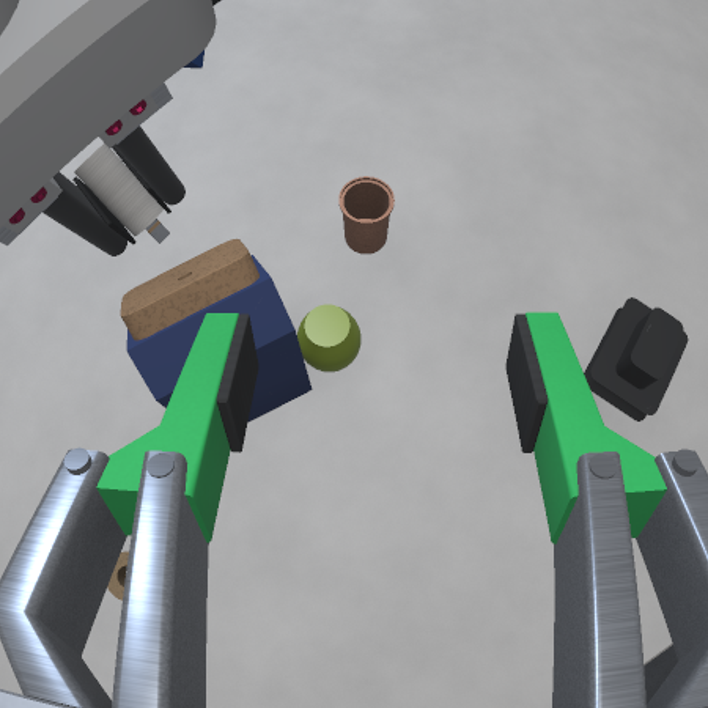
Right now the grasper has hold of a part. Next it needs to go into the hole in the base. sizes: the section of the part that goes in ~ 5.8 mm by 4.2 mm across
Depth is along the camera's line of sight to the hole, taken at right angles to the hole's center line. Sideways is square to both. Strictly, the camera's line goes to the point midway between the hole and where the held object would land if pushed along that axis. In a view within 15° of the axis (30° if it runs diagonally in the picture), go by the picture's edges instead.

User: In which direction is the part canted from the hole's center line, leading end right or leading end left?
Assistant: right

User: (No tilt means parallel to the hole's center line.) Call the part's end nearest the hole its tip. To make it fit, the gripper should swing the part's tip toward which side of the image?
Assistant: Left

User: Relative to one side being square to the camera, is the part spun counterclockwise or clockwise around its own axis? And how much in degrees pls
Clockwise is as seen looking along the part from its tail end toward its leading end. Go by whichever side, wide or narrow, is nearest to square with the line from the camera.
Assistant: Hard to tell from this view: somewhere between 44° clockwise and 4° counterclockwise. A closer look or another angle would help.

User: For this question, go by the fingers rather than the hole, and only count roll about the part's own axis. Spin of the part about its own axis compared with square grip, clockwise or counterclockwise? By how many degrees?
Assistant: Unclear from this view: probably between 18° clockwise and 30° counterclockwise. A closer look or another angle would help.

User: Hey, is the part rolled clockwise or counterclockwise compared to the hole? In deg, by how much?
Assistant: Unclear from this view: probably between 39° clockwise and 10° counterclockwise. I'd look again from closer, or from another side.

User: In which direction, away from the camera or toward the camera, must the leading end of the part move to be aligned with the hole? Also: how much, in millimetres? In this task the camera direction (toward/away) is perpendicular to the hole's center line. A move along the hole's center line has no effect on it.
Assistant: Hard to tell from this view: probably between 6.0 mm toward and 5.0 mm away. I'd look again from closer, or from another side.

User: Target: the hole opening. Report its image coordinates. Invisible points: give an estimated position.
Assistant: [184, 276]

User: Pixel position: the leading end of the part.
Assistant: [164, 238]

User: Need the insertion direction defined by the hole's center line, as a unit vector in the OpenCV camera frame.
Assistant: [0.34, 0.83, 0.44]

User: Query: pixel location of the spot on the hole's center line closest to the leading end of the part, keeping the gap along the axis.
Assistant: [165, 236]

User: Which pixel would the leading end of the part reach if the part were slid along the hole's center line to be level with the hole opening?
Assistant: [184, 278]
